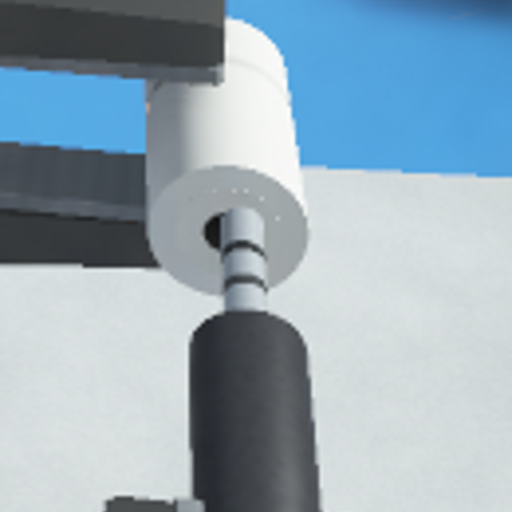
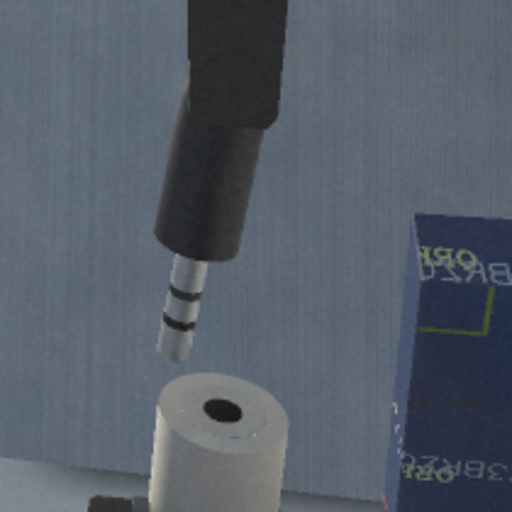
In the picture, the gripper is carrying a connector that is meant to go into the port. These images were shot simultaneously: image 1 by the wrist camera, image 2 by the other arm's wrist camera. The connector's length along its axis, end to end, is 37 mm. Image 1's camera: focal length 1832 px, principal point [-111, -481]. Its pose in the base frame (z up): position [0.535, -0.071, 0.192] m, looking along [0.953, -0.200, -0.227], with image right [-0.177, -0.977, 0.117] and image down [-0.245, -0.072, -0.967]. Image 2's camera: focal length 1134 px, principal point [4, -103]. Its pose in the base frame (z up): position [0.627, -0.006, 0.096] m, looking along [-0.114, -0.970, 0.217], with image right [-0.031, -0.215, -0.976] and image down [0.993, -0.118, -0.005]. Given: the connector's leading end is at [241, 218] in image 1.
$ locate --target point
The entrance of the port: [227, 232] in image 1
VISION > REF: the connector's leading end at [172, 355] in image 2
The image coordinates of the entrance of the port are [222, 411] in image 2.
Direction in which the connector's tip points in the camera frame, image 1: [0.14, -0.39, 0.91]
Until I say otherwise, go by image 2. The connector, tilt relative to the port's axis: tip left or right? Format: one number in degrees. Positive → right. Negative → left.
-5
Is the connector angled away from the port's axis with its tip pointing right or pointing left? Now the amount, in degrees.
Left, 5°
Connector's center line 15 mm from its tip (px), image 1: [248, 363]
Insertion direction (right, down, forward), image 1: [0.12, -0.31, 0.94]
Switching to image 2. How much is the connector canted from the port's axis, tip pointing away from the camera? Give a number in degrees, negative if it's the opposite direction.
+1
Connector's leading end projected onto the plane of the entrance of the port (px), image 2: [167, 401]
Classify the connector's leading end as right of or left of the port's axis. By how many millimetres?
Left, 6.0 mm
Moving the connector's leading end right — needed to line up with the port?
Yes
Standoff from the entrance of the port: 5.5 mm
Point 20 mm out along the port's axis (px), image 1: [242, 407]
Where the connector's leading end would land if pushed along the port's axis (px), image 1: [237, 175]
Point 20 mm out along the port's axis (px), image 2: [241, 240]
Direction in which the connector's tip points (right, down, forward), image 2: [-0.15, 0.97, 0.21]
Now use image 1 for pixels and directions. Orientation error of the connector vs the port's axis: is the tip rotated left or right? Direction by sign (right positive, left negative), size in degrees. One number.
+2
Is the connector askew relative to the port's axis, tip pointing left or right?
Right
